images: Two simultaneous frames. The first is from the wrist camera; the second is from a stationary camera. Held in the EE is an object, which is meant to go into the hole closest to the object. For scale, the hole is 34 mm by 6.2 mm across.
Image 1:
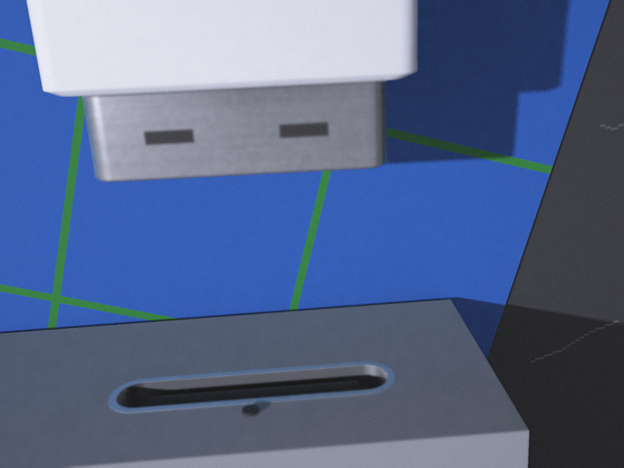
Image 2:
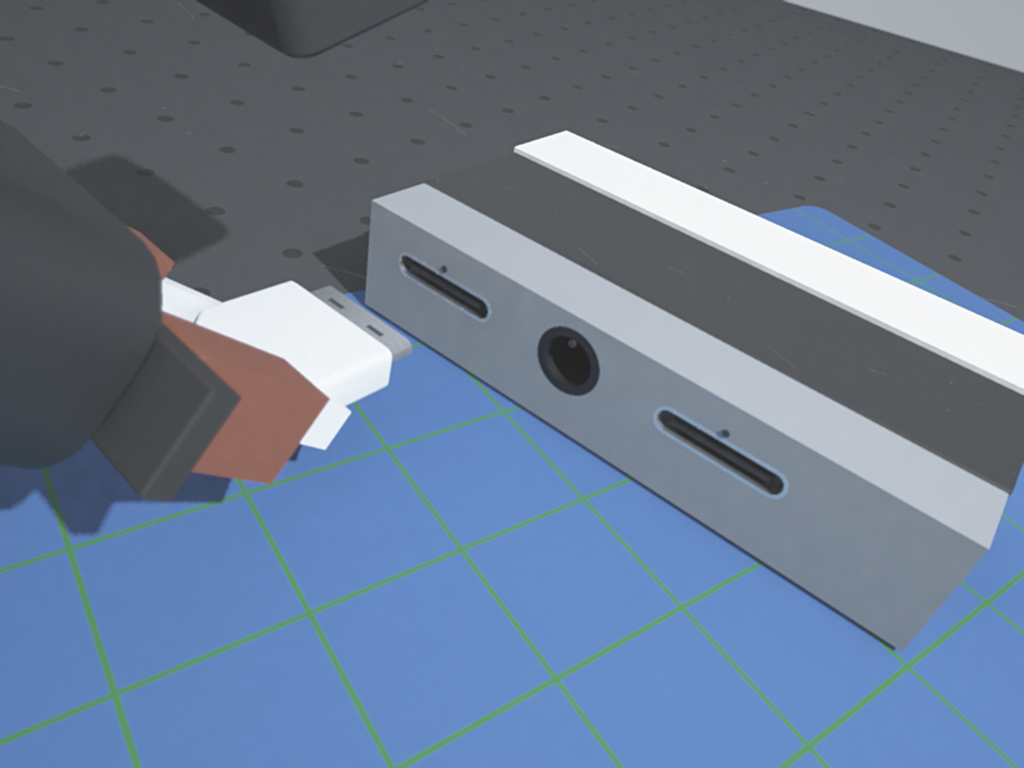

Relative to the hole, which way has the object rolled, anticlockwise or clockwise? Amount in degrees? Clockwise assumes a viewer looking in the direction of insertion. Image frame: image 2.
clockwise, 1.0°
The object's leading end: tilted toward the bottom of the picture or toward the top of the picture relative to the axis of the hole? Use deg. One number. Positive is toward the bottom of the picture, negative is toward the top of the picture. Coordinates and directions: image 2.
2.5
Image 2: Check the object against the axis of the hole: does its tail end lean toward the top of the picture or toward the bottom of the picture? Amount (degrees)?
up, 2.5°
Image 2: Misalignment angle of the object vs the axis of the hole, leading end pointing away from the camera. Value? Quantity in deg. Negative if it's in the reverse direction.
1.2
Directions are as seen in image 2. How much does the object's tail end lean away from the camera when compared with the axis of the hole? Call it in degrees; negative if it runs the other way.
-1.2
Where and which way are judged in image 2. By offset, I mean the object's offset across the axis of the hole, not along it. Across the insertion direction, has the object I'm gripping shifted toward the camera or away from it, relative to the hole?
It has shifted away from the camera.
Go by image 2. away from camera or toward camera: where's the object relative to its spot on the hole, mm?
away from camera, 1.5 mm
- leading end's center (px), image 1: x=242, y=169
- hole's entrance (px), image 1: x=252, y=386
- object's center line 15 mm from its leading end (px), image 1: x=230, y=33
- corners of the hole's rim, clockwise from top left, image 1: x=124, y=383, x=382, y=363, x=389, y=388, x=113, y=410
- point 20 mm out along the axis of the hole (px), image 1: x=237, y=234
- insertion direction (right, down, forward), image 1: [0.06, 0.95, 0.30]
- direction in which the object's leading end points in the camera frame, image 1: [0.05, 0.94, 0.34]
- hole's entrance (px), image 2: x=442, y=286
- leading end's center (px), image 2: x=367, y=320
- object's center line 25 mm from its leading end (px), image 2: x=289, y=351
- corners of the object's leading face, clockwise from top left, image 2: x=327, y=282, x=413, y=342, x=410, y=359, x=326, y=299
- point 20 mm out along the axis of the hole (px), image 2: x=392, y=309
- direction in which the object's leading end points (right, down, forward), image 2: [0.62, -0.36, 0.70]
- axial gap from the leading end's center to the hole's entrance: 27.5 mm
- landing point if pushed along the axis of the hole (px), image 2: x=439, y=287
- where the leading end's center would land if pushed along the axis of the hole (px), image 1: x=262, y=381
